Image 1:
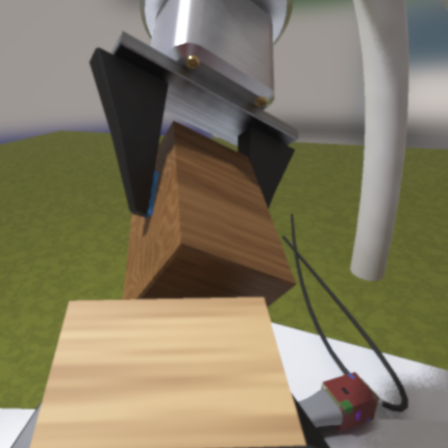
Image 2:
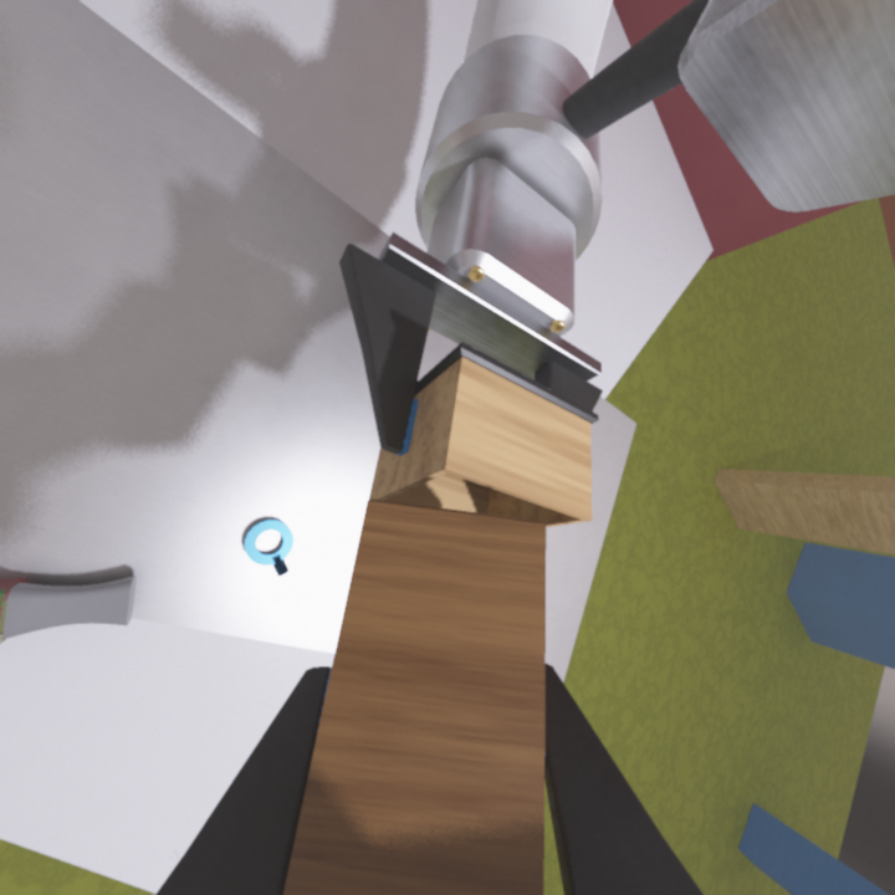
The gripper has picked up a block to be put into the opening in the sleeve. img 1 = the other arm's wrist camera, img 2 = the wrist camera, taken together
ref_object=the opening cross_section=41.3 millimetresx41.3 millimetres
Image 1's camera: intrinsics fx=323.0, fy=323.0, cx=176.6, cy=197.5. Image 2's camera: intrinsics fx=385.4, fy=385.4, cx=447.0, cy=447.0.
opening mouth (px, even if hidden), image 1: [168, 348]
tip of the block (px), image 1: [205, 303]
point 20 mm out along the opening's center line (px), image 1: [167, 287]
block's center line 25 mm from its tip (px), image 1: [197, 238]
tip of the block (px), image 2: [450, 529]
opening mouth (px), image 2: [471, 511]
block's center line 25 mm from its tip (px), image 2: [437, 645]
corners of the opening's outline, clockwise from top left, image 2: [374, 503], [447, 473], [582, 520], [485, 534]
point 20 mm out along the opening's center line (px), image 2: [462, 587]
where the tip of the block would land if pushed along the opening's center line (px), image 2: [455, 496]
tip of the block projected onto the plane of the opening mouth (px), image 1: [208, 331]
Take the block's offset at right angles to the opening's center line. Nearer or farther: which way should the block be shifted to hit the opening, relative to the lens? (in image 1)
Farther
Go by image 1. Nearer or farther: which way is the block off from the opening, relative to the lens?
Nearer
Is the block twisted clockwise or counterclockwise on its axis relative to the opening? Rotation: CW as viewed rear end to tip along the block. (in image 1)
counterclockwise
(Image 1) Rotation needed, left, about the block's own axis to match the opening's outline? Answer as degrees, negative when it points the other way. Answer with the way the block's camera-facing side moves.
28
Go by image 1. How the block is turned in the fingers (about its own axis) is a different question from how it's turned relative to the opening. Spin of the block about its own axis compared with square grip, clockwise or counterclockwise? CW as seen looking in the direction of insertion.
clockwise
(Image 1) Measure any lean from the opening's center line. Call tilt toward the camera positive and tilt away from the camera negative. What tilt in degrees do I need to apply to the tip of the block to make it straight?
+2°
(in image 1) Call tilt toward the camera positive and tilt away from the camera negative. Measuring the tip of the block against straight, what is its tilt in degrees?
-2°
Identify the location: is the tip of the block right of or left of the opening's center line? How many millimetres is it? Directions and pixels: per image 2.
4.7 mm left
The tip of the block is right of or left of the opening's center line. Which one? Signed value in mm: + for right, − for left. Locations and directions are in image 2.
-4.7
